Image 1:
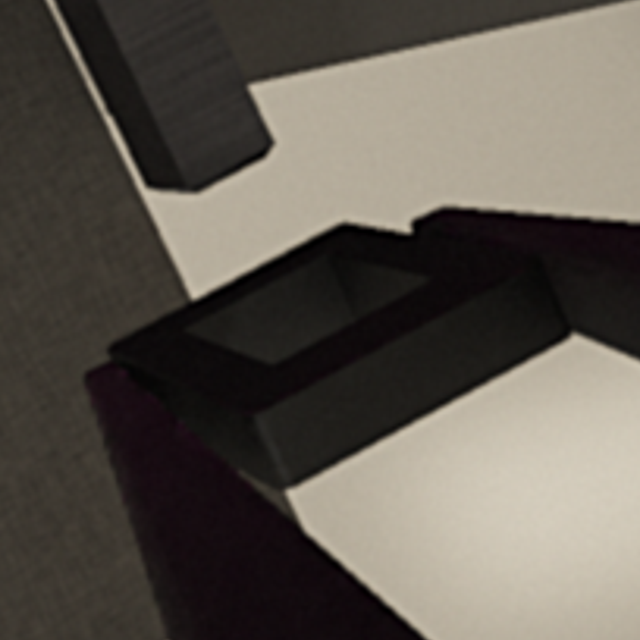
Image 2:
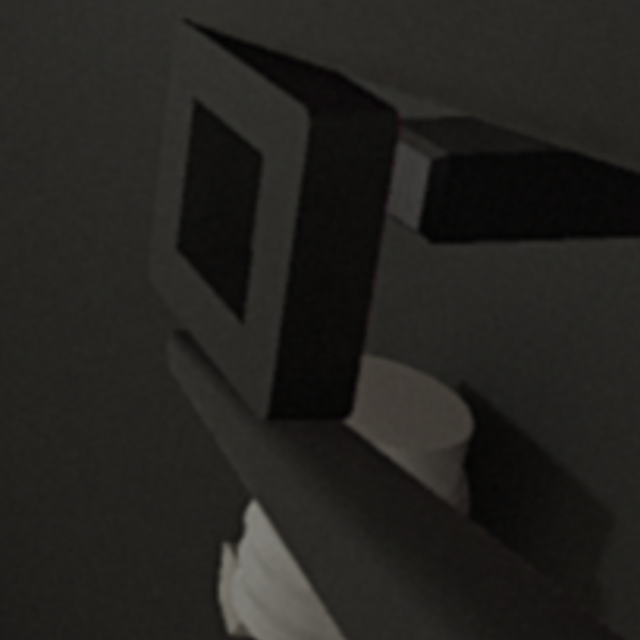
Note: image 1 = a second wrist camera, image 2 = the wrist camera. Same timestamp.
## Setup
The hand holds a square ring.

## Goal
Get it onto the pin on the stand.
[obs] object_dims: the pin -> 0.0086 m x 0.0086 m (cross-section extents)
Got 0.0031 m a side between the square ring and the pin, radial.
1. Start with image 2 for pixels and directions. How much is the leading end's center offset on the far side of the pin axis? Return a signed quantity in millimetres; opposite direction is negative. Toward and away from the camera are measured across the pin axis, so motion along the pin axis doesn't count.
-4.9
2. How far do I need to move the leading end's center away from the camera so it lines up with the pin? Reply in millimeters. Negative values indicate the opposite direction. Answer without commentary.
4.9
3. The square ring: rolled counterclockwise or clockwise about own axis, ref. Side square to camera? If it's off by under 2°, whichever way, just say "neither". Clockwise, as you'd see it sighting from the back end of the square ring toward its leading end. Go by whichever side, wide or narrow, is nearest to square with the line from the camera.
clockwise
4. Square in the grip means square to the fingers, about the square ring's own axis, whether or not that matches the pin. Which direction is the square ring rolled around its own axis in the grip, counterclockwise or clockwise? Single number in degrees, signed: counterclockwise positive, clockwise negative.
-8
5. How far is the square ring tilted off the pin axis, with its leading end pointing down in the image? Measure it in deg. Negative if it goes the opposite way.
2
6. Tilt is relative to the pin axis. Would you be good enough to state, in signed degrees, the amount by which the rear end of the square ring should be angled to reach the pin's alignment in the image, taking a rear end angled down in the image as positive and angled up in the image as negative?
+2°
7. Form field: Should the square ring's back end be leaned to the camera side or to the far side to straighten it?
The back end should be leaned 4° to the camera side.
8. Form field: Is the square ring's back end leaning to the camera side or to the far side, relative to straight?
The back end leans 4° to the far side.
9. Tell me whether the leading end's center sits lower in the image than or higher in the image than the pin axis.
lower
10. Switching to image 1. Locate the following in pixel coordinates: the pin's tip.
(213, 176)
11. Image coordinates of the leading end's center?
(300, 305)
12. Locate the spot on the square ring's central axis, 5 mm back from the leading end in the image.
(323, 357)
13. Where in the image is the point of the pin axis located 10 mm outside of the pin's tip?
(262, 278)
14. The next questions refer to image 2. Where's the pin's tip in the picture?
(400, 180)
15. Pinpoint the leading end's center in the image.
(299, 205)
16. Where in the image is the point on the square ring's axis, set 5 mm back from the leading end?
(239, 206)
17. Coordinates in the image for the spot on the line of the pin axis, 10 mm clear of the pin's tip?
(290, 184)
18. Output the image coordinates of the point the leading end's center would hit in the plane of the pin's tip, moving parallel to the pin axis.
(437, 201)
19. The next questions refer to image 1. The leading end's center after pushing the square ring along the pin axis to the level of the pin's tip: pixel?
(239, 178)
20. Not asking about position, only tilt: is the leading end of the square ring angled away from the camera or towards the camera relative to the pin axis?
towards
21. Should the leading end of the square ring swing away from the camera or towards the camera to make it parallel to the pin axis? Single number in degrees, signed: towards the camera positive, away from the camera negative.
-4
